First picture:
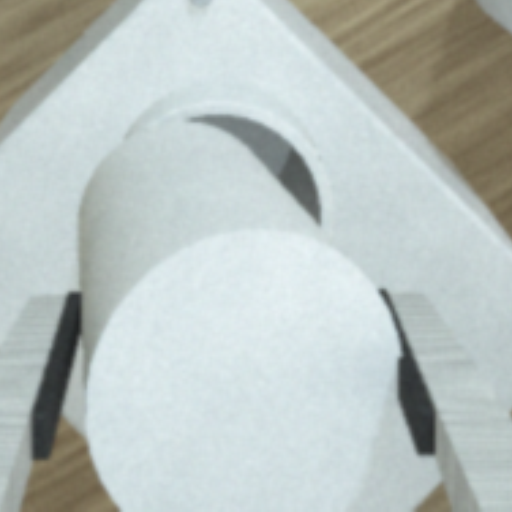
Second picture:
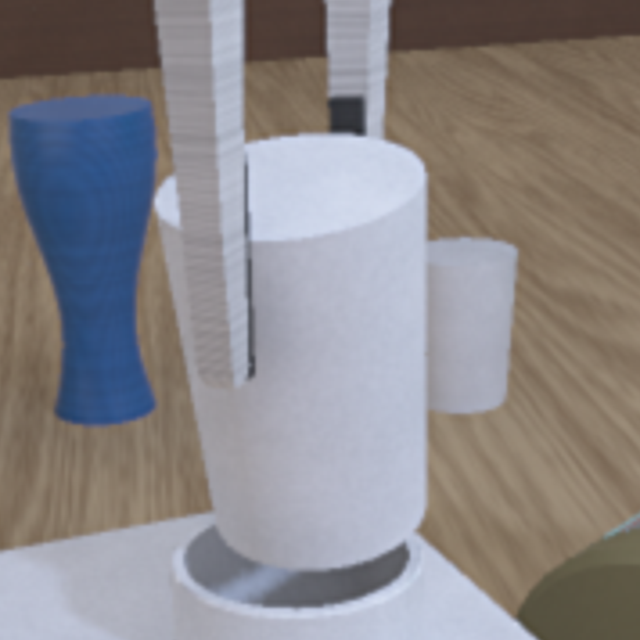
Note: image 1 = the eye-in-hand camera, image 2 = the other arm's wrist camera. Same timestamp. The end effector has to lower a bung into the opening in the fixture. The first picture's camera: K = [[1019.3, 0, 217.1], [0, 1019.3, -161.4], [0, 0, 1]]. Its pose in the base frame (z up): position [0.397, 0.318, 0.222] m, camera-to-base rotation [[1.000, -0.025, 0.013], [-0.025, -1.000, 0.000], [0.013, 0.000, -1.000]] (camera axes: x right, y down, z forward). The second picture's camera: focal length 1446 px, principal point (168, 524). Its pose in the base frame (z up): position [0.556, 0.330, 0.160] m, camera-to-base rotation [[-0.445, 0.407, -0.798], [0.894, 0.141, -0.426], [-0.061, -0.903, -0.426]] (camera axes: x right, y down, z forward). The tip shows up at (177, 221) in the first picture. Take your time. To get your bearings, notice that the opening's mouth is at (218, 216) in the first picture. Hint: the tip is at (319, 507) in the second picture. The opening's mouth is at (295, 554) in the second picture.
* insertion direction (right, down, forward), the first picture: [-0.01, 0.00, 1.00]
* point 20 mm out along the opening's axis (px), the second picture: (292, 413)
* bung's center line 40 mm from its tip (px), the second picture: (292, 229)
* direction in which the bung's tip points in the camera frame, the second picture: [0.14, 0.82, 0.56]
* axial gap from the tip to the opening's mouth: 4.5 mm
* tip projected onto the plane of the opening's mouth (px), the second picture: (320, 537)
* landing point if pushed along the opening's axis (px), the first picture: (178, 209)

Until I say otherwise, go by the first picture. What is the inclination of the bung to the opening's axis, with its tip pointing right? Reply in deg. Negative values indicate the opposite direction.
-10

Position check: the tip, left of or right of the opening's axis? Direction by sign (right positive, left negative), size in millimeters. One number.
-5.9

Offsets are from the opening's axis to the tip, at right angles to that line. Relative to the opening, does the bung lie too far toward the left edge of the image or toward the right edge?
It lies too far toward the left edge.

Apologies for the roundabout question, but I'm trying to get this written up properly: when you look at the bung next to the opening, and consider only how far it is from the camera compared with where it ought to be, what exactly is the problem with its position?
It's too close to the camera

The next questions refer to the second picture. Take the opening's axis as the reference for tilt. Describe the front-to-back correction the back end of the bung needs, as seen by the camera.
Leaning away from the camera

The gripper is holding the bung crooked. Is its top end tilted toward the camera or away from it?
toward
